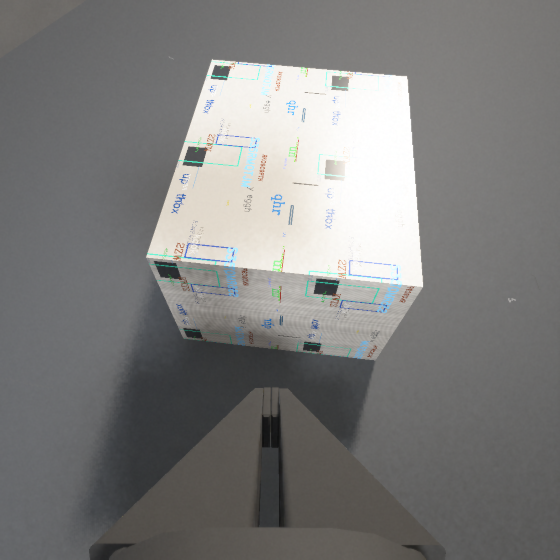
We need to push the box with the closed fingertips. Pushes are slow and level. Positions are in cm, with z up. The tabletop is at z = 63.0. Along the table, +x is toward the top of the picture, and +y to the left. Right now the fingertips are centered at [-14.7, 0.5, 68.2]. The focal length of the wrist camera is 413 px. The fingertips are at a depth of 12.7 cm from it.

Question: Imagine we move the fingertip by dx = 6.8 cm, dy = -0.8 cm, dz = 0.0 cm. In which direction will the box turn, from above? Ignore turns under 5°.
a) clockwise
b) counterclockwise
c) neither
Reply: c
